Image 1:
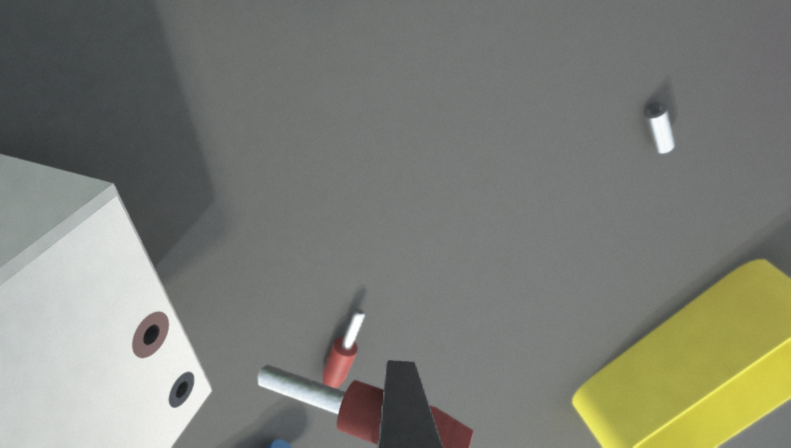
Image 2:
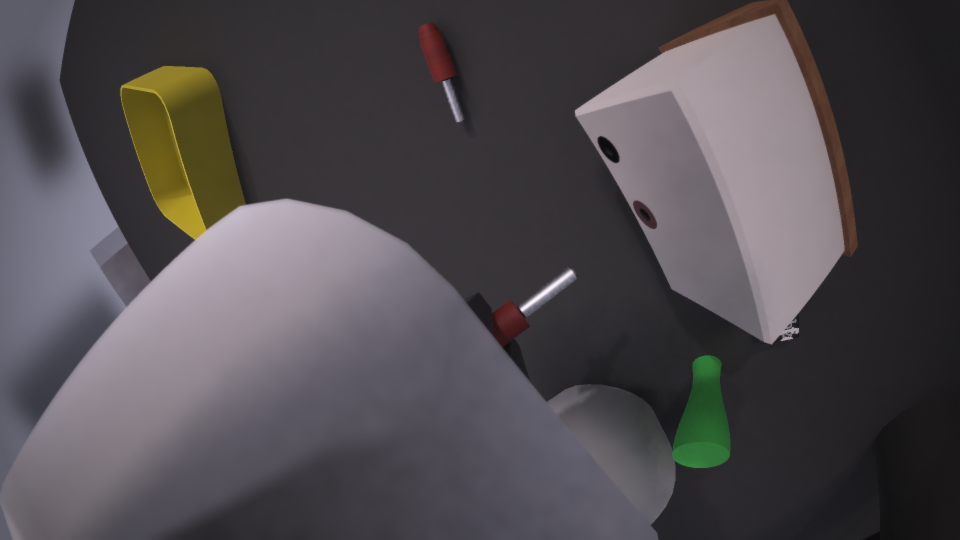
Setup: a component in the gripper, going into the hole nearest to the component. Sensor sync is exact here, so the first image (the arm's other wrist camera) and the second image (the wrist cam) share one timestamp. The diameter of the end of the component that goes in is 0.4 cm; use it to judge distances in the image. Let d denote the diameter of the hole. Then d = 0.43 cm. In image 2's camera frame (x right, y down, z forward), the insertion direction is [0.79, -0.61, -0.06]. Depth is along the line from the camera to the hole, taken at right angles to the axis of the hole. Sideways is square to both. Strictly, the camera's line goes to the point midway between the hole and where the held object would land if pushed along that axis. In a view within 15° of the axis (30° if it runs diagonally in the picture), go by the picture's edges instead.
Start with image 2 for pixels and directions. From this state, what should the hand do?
It's lined up and straight, so push it straight in.
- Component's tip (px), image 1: (261, 374)
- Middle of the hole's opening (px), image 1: (151, 334)
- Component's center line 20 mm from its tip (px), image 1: (357, 408)
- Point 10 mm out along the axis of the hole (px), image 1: (191, 349)
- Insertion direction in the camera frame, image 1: [-0.94, -0.23, 0.27]
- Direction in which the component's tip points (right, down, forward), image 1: [-0.94, -0.23, 0.27]
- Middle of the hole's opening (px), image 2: (644, 214)
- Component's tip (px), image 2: (574, 271)
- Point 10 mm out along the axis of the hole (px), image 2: (619, 235)
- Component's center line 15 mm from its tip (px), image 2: (529, 306)
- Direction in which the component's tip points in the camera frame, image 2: [0.79, -0.60, -0.06]
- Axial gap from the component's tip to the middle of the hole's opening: 26 mm
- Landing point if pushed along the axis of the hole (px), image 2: (644, 214)
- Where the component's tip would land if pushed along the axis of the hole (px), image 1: (151, 334)
